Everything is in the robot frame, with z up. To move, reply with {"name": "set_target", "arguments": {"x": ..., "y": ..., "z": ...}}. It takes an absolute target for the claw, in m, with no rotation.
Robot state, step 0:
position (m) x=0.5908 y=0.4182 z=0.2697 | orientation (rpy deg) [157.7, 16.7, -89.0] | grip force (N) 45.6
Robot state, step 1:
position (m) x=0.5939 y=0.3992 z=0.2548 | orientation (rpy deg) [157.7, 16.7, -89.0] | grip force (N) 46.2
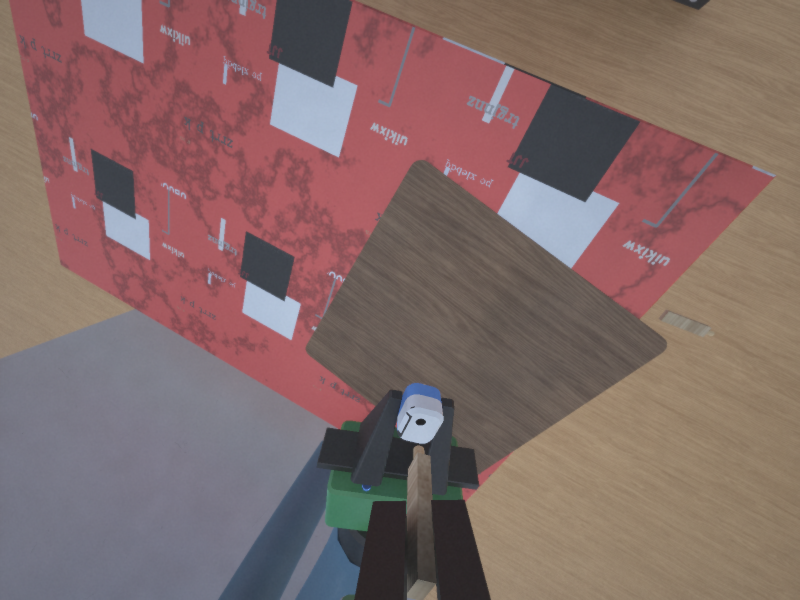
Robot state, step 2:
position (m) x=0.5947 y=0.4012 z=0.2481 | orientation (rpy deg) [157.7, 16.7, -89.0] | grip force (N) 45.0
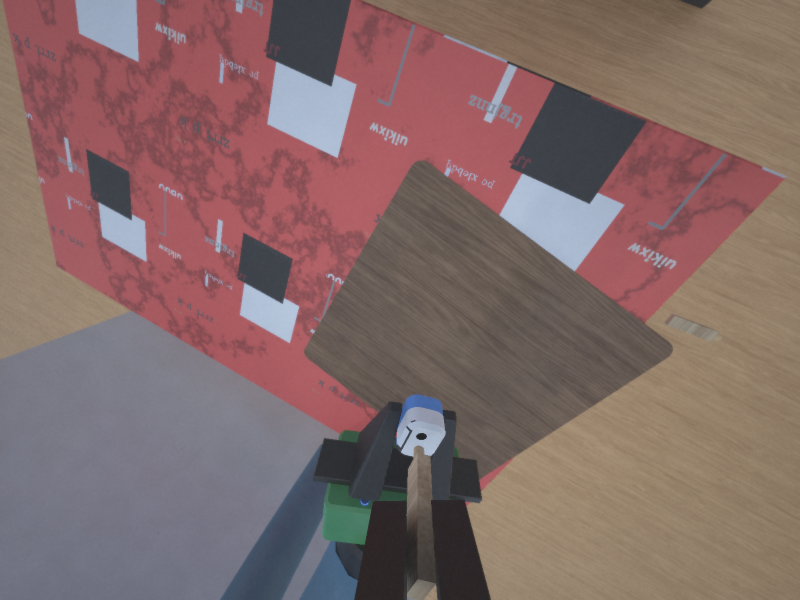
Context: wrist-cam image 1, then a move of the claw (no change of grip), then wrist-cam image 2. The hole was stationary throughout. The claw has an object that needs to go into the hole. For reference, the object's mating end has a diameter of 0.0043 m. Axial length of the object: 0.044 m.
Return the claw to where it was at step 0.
{"name": "set_target", "arguments": {"x": 0.5908, "y": 0.4182, "z": 0.2697}}
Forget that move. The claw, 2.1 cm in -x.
{"name": "set_target", "arguments": {"x": 0.5737, "y": 0.4012, "z": 0.2481}}
